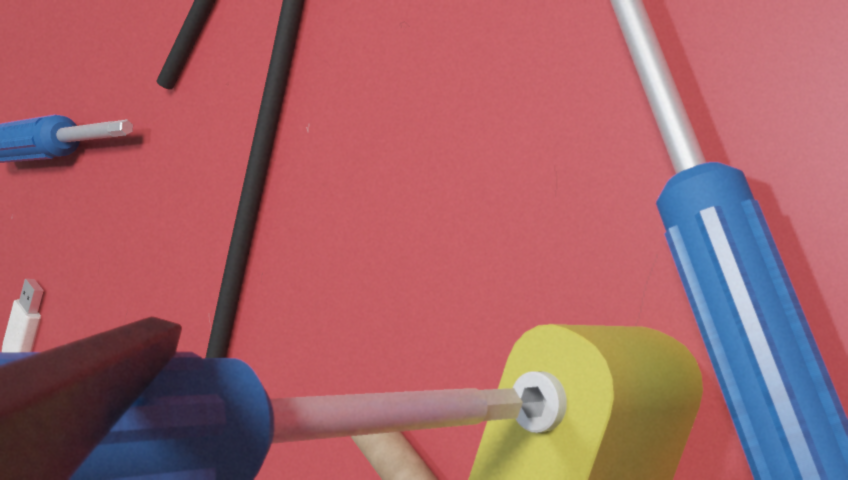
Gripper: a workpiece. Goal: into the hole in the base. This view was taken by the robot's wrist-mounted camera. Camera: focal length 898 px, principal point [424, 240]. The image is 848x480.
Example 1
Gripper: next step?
It's lined up and straight, so push it straight in.
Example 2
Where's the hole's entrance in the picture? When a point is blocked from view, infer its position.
[532, 402]
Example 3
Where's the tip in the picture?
[510, 403]
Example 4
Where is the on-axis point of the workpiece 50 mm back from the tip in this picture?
[285, 420]
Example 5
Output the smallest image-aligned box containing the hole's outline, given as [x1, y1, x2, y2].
[519, 386, 546, 417]
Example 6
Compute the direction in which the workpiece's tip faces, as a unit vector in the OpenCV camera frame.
[0.70, 0.08, 0.71]
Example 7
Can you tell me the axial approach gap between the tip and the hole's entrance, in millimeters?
6 mm
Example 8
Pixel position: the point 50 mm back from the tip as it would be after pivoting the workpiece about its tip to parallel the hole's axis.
[284, 420]
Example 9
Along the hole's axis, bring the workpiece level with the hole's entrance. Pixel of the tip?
[532, 402]
